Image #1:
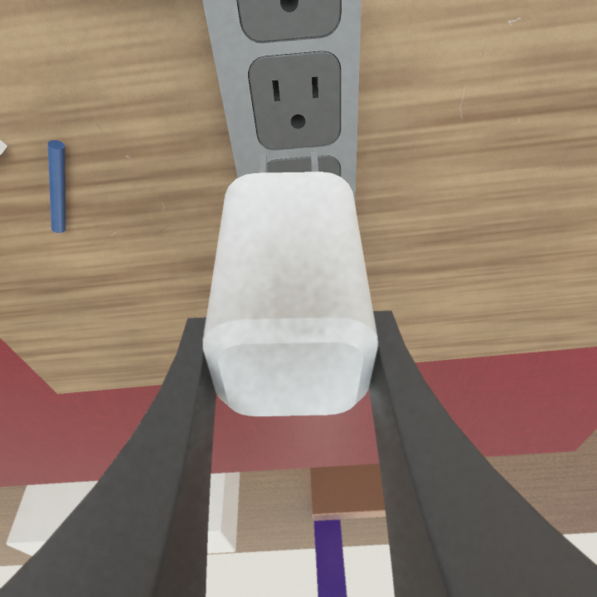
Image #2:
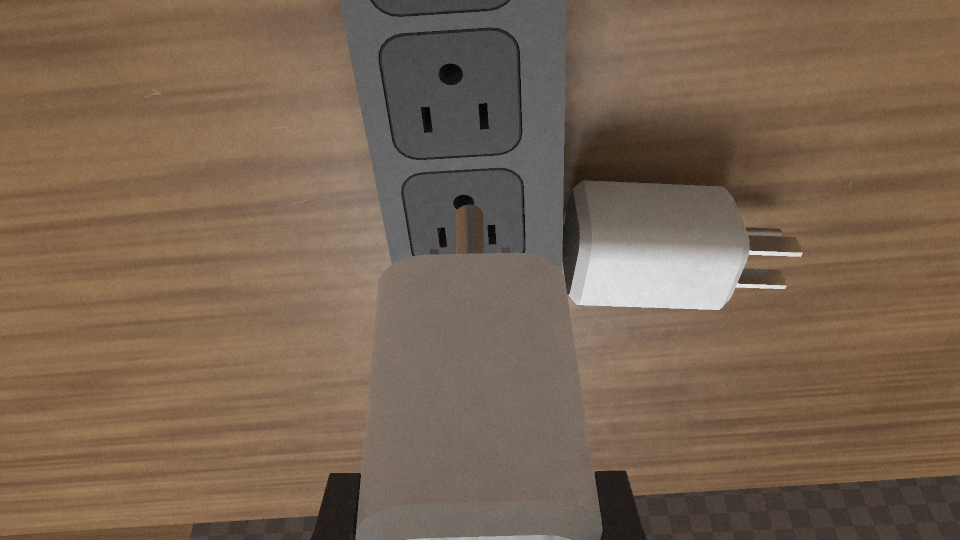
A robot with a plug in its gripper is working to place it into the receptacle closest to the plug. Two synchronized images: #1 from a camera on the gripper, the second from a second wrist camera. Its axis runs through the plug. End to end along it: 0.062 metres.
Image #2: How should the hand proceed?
Twist the plug 3° anticlockwise, as seen from its rear end. Shift the plug 3.4 mm to the left and 0.6 mm toward the viewer. Then guide it straight in.
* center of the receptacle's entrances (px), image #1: [296, 104]
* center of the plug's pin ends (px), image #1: [289, 179]
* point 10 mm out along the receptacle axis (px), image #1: [297, 119]
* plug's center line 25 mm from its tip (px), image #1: [290, 242]
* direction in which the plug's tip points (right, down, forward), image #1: [-0.02, -0.75, 0.66]
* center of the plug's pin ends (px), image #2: [469, 238]
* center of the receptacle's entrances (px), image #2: [453, 98]
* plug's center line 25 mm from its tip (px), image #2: [473, 347]
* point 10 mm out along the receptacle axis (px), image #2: [452, 124]
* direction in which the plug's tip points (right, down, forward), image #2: [-0.03, -0.70, 0.71]
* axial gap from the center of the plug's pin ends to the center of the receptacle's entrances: 44.7 mm
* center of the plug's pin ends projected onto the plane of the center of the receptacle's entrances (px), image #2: [468, 100]
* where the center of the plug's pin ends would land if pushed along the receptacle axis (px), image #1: [286, 103]
